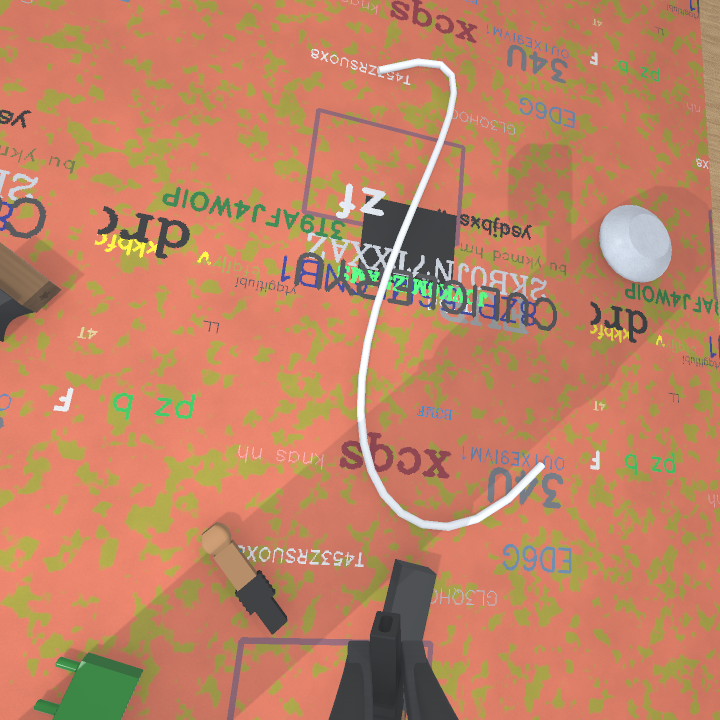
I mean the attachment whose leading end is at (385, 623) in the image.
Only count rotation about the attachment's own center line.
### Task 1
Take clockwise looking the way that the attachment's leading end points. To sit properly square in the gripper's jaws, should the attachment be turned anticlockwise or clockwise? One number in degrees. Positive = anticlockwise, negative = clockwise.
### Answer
-13
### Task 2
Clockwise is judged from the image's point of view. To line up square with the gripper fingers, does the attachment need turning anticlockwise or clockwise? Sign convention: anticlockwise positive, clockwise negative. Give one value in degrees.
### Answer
13
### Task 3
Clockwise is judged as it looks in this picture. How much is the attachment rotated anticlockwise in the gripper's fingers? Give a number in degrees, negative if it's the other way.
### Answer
-13
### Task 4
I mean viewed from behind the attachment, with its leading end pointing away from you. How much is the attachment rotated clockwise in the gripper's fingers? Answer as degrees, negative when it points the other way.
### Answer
-13
